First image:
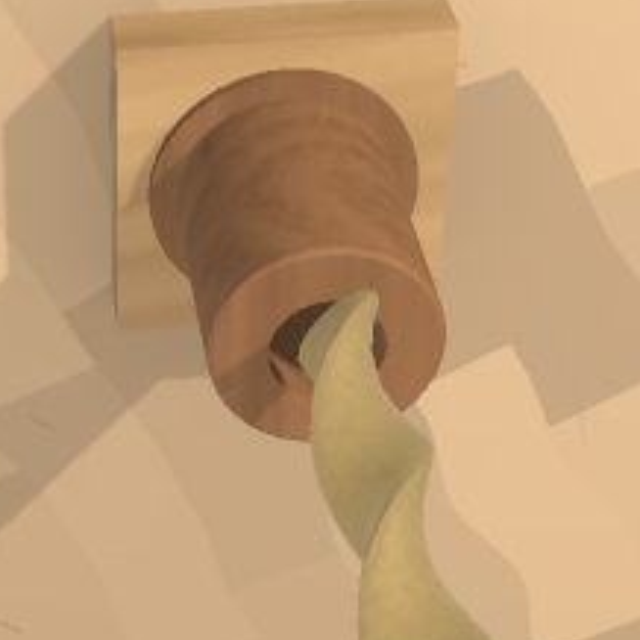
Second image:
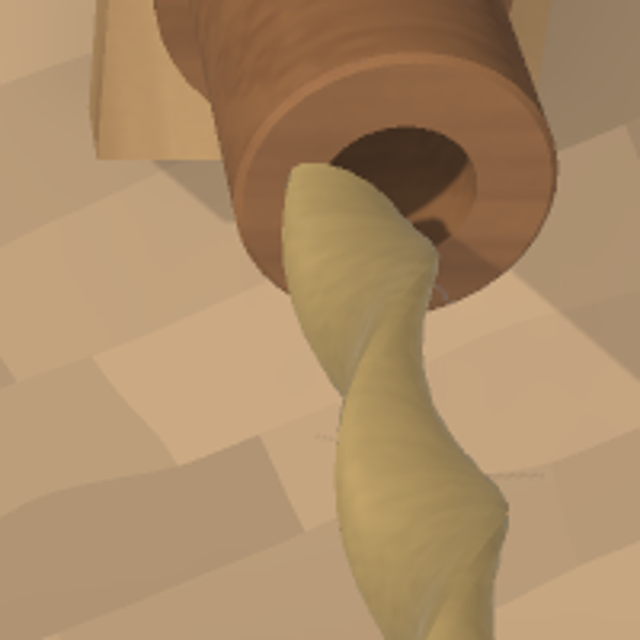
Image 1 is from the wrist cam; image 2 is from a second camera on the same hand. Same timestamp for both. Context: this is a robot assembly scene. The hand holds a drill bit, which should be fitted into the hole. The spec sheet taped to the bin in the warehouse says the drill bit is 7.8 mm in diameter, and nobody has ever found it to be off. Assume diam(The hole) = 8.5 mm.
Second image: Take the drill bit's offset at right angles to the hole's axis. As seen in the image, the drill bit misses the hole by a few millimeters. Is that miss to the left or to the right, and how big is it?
To the left, 2.6 mm
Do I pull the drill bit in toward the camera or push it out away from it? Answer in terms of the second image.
Push it out away from the camera, 1.3 mm.
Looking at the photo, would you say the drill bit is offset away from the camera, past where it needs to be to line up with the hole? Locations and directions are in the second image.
No
